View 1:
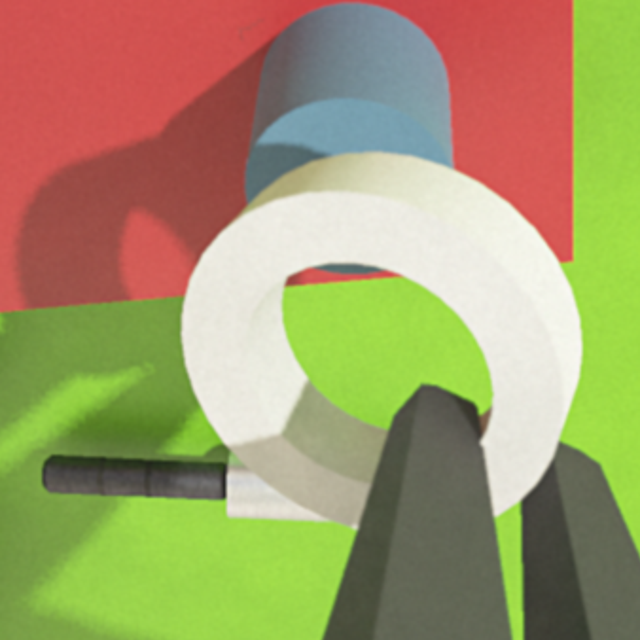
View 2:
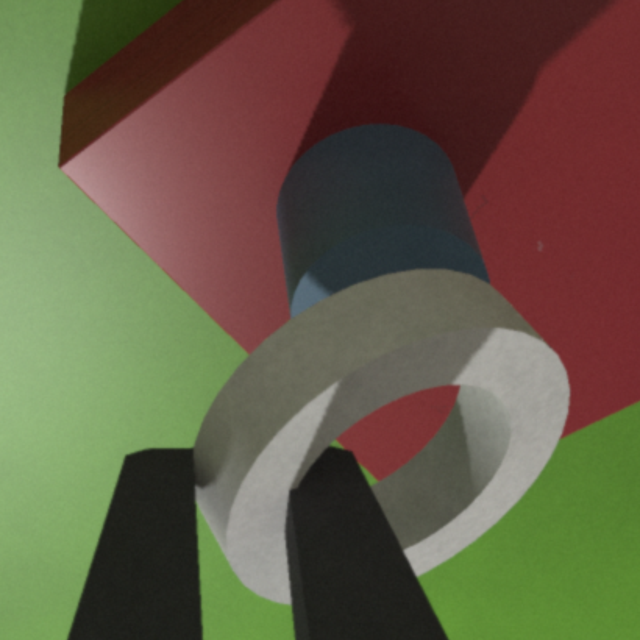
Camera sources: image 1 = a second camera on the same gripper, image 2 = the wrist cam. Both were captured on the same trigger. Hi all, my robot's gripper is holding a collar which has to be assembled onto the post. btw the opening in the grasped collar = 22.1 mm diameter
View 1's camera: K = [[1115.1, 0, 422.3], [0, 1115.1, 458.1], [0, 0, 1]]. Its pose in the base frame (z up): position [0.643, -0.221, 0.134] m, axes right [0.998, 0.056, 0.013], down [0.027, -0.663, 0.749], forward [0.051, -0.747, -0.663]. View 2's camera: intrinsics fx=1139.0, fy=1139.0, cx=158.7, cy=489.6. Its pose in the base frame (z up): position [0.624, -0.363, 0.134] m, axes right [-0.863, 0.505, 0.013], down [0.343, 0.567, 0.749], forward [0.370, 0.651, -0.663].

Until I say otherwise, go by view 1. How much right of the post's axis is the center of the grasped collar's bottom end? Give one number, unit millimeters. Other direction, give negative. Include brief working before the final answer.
Leading end at (395, 332), post at (349, 192)
Gap along the axis ≈ 16.5 mm
Pushed straight on, it lands at (396, 220)
Its miss has a component of 47.0 px right
Scale that way ≈ 10.15 px/mm
Offset = 47.0 / 10.15 = 4.6 mm
=> +4.6
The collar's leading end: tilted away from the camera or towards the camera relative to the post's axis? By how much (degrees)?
10 degrees away
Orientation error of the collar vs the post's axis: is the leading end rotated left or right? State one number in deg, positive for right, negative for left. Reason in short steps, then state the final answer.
Leading end at (395, 332)
10 mm back along its center line: (359, 391)
If it were straight, that would be at (395, 412)
The difference has a component of 36.1 px left
At about 11.98 px/mm, that's 36.1 / 11.98 = 3.0 mm
Its rear end leans asin(3.0 / 10) = 17° that way, so its leading end points right
=> +17
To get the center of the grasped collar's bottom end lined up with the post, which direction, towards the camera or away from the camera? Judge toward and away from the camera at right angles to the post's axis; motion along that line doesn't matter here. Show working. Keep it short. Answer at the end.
View 1: leading end at (395, 332), post at (349, 192)
View 2: leading end at (356, 418), post at (389, 307)
Let g be the gap along the axis, d the offset away from view 1's camera, and s the offset to the right in view 1
s ≈ 4.6 mm
In view 1 it looks 11.9 mm out along the axis: 0.58 g + 0.82 d - 0.03 s = 11.9
In view 2 it looks 9.2 mm out along the axis: 0.66 g - 0.74 d + 0.16 s = 9.2
Solving: g = 16.3 mm, d = 3.1 mm
=> towards
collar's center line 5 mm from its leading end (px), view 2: (382, 455)
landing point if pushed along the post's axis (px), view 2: (336, 305)
